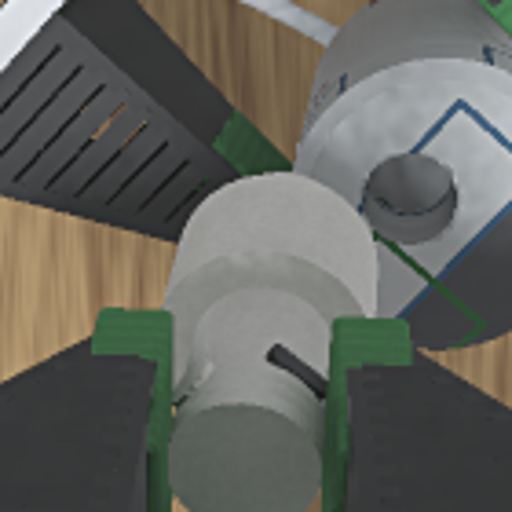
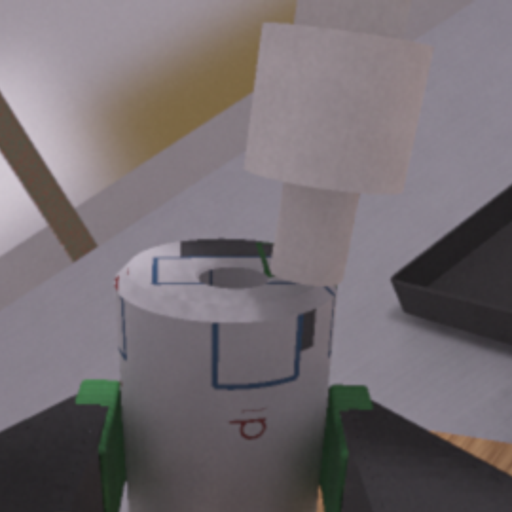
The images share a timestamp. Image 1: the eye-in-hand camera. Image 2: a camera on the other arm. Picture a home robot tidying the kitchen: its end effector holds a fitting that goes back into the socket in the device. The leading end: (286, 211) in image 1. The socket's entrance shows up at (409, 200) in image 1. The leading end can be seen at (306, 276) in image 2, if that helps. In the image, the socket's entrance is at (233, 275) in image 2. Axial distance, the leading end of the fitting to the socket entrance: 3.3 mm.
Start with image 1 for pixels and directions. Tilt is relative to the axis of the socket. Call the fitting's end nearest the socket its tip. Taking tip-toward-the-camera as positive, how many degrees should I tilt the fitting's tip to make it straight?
-9 degrees

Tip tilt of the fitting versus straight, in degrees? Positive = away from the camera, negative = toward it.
-9°

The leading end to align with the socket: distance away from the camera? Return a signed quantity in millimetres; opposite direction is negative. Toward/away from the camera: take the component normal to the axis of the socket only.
-1.8

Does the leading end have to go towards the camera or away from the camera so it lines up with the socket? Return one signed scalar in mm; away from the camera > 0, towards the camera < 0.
-1.8

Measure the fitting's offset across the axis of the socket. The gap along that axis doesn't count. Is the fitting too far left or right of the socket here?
left

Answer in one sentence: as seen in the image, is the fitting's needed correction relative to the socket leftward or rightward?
Its needed correction is rightward.
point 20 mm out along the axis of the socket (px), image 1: (410, 258)
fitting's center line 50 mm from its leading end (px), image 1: (243, 467)
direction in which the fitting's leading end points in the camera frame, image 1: [0.09, -0.56, 0.82]
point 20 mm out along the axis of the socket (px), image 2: (236, 136)
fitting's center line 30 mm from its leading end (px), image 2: (347, 36)
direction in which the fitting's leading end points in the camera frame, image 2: [-0.13, 0.89, 0.44]
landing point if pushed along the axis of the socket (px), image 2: (304, 299)
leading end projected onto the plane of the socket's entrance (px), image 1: (288, 203)

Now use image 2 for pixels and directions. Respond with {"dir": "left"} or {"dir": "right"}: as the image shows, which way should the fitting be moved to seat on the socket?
{"dir": "left"}

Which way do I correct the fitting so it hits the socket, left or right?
left
